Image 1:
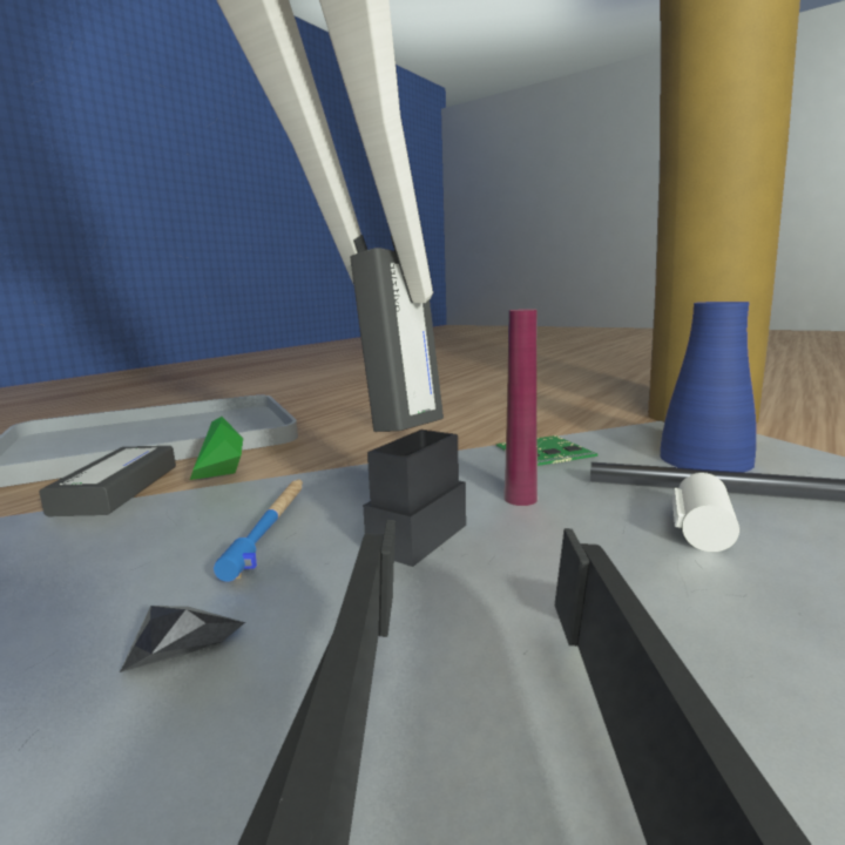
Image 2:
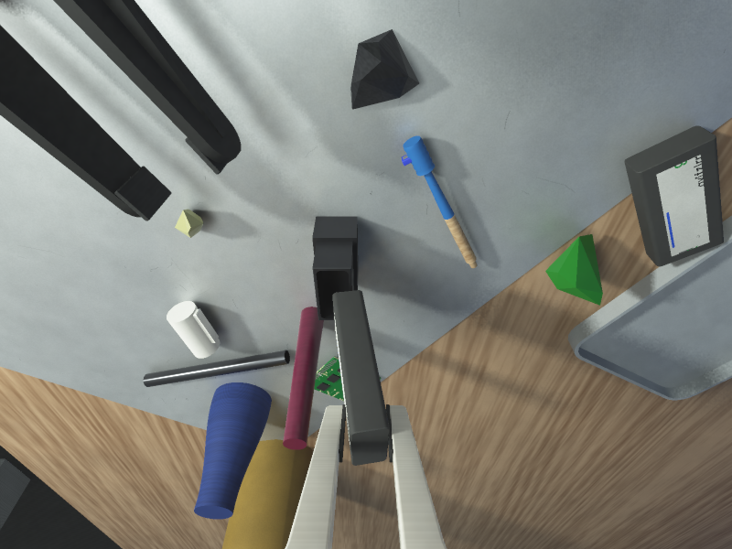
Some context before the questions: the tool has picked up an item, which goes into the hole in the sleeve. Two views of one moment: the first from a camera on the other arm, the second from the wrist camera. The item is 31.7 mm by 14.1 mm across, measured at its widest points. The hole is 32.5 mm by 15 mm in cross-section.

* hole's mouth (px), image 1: [414, 442]
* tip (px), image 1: [410, 425]
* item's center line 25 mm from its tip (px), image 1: [402, 362]
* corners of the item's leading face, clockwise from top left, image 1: [371, 432], [418, 420], [445, 418], [400, 431]
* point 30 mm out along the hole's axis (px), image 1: [411, 364]
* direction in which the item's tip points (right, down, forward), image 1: [0.12, 0.99, 0.10]
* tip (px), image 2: [348, 312]
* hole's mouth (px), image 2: [333, 296]
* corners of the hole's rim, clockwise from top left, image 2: [315, 270], [348, 270], [350, 318], [321, 318]
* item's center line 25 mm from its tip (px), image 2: [355, 355]
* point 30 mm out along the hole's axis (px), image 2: [329, 344]
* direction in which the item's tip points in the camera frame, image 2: [-0.15, -0.70, 0.69]
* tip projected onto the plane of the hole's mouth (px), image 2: [348, 306]
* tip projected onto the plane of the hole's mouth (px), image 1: [410, 435]
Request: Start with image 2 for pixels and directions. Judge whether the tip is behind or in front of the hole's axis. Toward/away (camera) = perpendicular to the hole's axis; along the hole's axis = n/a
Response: behind
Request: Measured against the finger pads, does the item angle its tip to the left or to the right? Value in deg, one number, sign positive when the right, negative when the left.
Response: -9
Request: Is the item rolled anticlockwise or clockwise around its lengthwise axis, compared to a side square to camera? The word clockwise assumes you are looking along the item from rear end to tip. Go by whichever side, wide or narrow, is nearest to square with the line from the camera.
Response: clockwise
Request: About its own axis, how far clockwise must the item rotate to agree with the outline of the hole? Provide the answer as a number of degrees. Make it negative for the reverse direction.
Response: 0
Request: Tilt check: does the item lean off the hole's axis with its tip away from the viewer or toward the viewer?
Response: toward
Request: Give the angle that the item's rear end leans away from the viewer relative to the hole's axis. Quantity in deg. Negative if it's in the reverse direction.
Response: 3
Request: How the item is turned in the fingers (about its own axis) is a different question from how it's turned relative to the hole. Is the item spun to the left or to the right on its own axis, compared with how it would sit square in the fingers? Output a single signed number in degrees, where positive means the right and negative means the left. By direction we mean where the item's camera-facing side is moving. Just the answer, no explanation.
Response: 0
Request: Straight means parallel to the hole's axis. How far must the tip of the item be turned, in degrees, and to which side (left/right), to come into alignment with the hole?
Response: 9 degrees, right
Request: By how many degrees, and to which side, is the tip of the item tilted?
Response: 9° to the left
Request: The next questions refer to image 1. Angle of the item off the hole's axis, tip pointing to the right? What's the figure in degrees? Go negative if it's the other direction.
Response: 5
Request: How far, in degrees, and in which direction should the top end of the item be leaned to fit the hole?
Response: 5° to the right
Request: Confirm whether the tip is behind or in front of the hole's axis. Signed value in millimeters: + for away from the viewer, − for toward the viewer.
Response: 9.8
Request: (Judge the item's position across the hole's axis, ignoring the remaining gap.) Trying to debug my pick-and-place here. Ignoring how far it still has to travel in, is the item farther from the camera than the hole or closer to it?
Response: Farther
